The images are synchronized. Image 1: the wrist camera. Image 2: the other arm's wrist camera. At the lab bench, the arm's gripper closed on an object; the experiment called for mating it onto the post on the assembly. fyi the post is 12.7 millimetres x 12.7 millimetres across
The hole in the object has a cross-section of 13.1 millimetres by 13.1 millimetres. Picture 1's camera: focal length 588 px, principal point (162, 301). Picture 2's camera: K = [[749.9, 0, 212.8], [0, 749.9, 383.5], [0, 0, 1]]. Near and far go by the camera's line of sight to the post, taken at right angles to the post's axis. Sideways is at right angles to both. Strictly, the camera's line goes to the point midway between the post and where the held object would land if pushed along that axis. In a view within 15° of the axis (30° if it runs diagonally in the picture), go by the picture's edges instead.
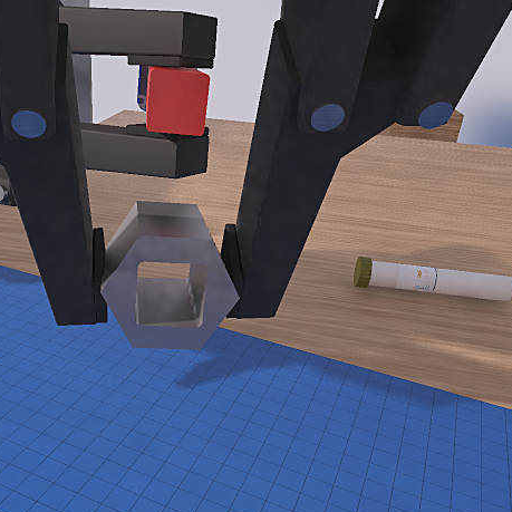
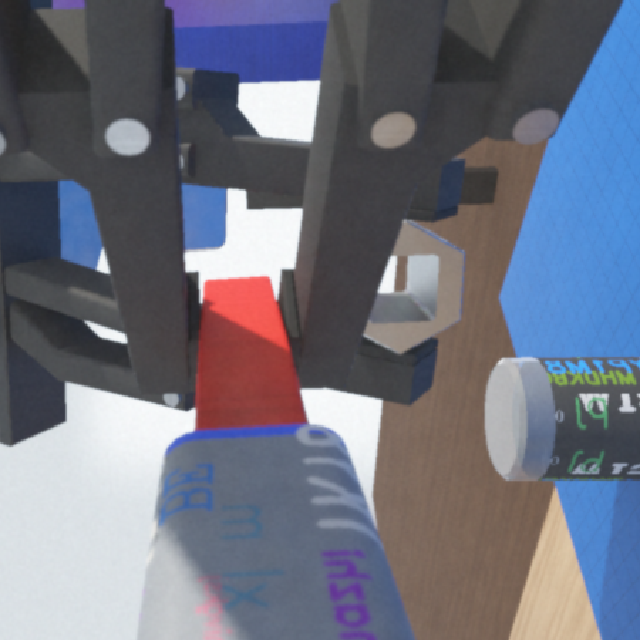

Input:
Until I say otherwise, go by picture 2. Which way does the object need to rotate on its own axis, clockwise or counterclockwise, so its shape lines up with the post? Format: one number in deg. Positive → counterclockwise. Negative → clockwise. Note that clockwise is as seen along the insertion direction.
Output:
-1

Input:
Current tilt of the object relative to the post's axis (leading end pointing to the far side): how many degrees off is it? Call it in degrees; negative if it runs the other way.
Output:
-2

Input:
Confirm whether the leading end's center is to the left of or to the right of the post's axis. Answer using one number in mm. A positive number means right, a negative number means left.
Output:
29.6
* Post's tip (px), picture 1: (177, 103)
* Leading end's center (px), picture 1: (162, 251)
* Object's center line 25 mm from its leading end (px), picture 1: (170, 295)
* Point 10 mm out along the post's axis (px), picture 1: (180, 107)
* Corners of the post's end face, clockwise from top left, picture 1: (150, 68), (210, 74), (203, 136), (145, 131)
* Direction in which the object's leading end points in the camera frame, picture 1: [-0.06, -0.41, 0.91]
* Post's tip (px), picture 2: (238, 309)
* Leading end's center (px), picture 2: (403, 289)
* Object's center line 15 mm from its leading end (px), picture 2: (387, 273)
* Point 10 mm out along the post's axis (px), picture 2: (237, 295)
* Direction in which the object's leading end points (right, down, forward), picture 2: [-0.02, 0.35, -0.94]
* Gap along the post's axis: 4.9 mm
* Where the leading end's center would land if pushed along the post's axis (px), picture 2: (409, 296)
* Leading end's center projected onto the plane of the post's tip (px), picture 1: (162, 244)

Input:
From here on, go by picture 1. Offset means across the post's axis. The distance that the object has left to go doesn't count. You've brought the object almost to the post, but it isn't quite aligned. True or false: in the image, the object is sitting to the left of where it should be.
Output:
True
